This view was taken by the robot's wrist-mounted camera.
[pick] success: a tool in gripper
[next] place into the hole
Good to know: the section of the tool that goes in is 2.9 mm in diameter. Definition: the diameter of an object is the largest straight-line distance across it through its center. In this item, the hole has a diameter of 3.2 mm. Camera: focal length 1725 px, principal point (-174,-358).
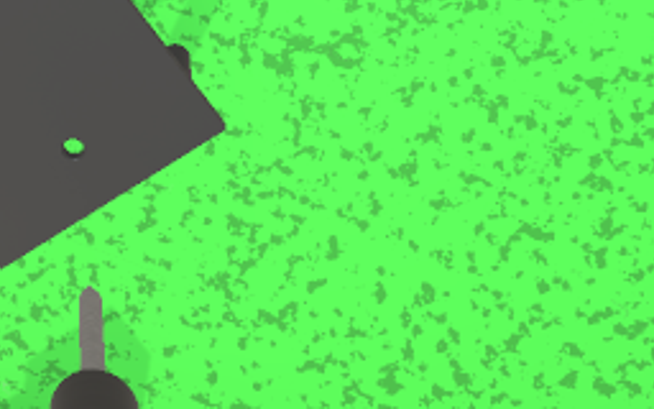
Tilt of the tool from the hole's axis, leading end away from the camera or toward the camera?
Away
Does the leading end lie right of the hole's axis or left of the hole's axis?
Right
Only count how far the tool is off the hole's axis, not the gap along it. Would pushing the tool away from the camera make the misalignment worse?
No
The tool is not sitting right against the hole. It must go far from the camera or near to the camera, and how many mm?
Far from the camera, by 3.7 mm.
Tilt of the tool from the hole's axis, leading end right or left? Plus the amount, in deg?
Left, 3°
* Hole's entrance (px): (73,149)
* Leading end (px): (89,286)
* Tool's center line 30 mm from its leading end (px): (93,389)
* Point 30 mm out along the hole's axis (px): (59,246)
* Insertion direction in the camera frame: [0.20, -0.16, 0.97]
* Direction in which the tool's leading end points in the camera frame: [0.14, -0.01, 0.99]
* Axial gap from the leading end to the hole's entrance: 45.4 mm
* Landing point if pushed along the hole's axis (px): (105,132)
